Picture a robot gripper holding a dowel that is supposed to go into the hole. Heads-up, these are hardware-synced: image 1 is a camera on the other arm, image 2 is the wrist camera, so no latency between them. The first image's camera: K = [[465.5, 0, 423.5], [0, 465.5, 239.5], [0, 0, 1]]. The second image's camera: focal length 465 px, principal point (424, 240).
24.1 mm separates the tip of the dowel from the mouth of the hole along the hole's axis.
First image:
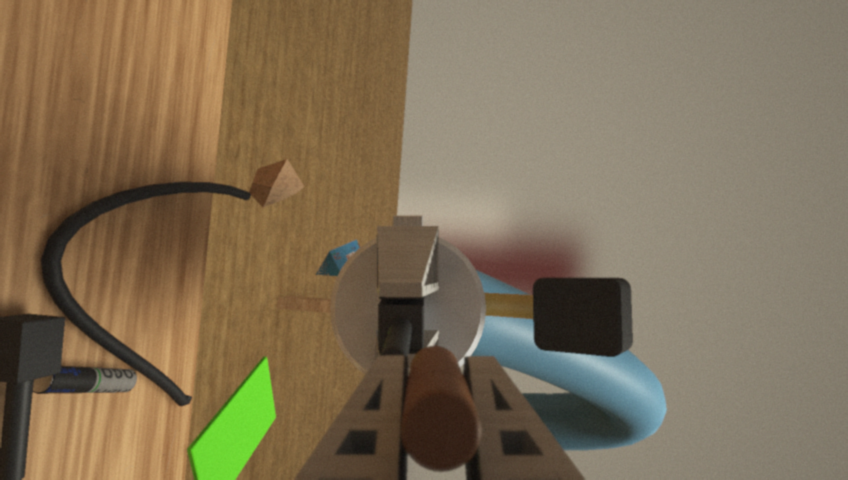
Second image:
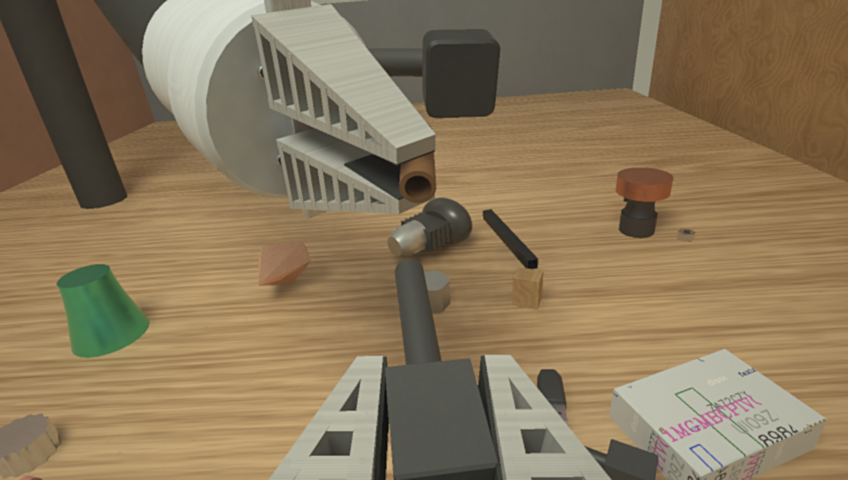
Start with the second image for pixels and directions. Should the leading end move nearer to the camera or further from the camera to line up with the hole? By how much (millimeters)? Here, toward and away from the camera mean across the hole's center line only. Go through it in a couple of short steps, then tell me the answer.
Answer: Leading end at (408, 269), hole at (417, 187)
Gap along the axis ≈ 24.1 mm
Pushed straight in, it lands at (410, 217)
Its miss has a component of 30.6 px further from the camera
Scale that way ≈ 2.94 px/mm
Offset = 30.6 / 2.94 = 10.4 mm
Final answer: 10.4 mm nearer
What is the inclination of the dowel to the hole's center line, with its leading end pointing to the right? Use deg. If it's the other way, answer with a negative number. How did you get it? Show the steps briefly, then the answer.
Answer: Leading end at (408, 269)
50 mm back along its center line: (438, 456)
If it were straight, that would be at (404, 459)
The difference has a component of 34.3 px to the right
At about 5.92 px/mm, that's 34.3 / 5.92 = 5.8 mm
Its back end leans asin(5.8 / 50) = 7° that way, so its leading end points to the left
Final answer: -7
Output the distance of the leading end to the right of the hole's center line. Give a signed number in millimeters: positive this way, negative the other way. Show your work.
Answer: Leading end at (408, 269), hole at (417, 187)
Gap along the axis ≈ 24.1 mm
Pushed straight in, it lands at (410, 217)
Its miss has a component of 7.4 px to the left
Scale that way ≈ 3.44 px/mm
Offset = 7.4 / 3.44 = 2.2 mm
Final answer: -2.2
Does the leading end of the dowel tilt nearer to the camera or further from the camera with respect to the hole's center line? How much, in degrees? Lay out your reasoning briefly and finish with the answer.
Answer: Leading end at (408, 269)
50 mm back along its center line: (438, 456)
If it were straight, that would be at (404, 459)
The difference has a component of 1.4 px nearer to the camera
At about 3.16 px/mm, that's 1.4 / 3.16 = 0.4 mm
Its back end leans asin(0.4 / 50) = 0° that way
Final answer: 0 degrees
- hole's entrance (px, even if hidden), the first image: (434, 370)
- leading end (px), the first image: (393, 360)
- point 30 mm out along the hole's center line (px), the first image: (432, 347)
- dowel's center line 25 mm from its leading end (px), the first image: (399, 336)
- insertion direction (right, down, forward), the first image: [0.00, -0.07, -1.00]
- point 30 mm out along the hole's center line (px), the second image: (417, 251)
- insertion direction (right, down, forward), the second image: [-0.01, -0.59, 0.81]
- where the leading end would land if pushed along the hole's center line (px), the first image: (385, 382)
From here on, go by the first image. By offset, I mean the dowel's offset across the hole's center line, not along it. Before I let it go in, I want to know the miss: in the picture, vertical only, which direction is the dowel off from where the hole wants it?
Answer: Down
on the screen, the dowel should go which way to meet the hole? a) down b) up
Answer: b
